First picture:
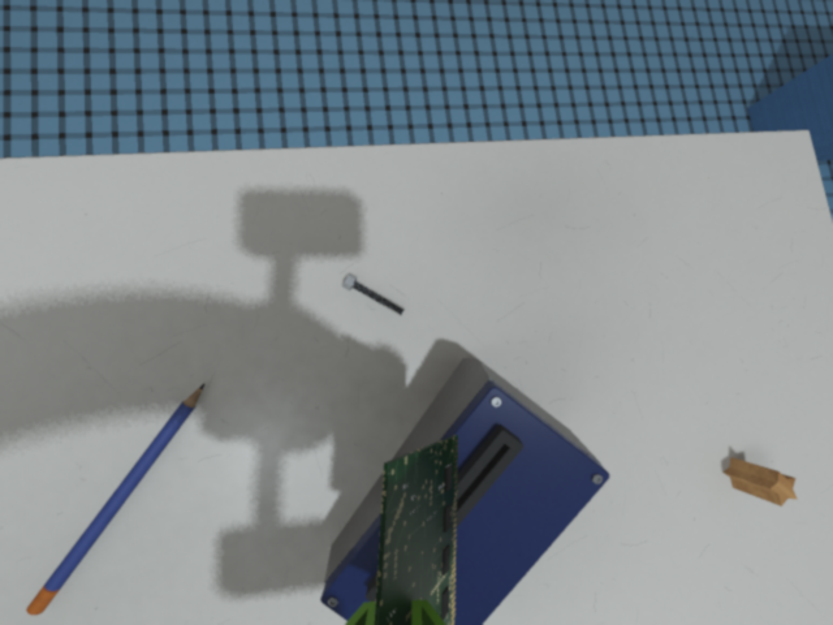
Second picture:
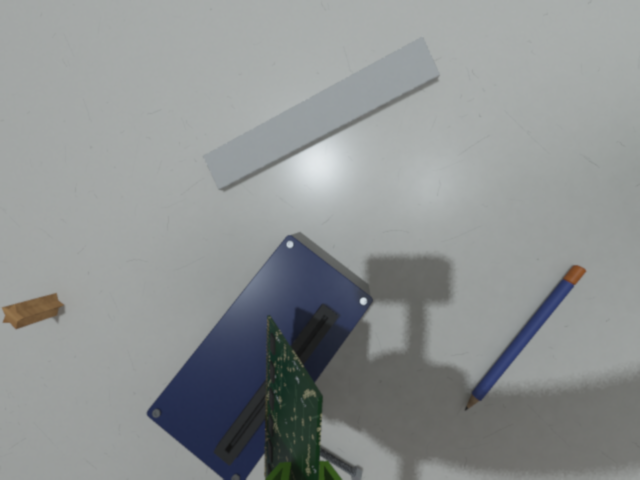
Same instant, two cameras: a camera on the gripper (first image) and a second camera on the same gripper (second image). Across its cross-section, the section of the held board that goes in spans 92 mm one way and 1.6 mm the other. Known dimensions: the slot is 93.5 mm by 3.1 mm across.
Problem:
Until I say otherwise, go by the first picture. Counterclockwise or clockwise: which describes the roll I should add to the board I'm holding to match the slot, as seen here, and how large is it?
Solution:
Clockwise, 39°.
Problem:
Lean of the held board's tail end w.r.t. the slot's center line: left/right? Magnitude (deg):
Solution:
Left, 22°
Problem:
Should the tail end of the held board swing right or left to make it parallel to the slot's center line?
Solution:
Right
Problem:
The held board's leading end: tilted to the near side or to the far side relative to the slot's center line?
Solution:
Far side
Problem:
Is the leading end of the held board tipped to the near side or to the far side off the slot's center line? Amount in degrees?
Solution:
Far side, 19°
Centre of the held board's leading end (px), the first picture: [454, 555]
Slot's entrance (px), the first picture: [442, 523]
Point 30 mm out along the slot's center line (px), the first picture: [446, 580]
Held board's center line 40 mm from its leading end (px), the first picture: [409, 613]
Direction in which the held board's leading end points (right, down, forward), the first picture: [0.42, 0.19, 0.89]
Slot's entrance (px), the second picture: [278, 381]
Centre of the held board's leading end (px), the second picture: [266, 398]
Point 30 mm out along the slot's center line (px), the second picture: [271, 406]
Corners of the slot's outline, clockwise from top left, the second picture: [323, 316], [327, 319], [229, 452], [225, 448]
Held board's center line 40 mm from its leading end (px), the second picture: [293, 468]
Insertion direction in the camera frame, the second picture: [-0.05, 0.13, 0.99]
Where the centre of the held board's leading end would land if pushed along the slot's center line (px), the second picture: [272, 383]
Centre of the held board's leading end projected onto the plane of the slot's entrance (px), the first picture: [450, 522]
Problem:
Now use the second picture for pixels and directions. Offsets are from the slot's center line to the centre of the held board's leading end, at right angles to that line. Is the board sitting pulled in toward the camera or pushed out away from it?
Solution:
Pushed out away from the camera, 1.9 mm.
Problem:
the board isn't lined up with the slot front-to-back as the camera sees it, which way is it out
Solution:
back, away from the camera
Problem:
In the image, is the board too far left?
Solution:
Yes
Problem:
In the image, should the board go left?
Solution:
No
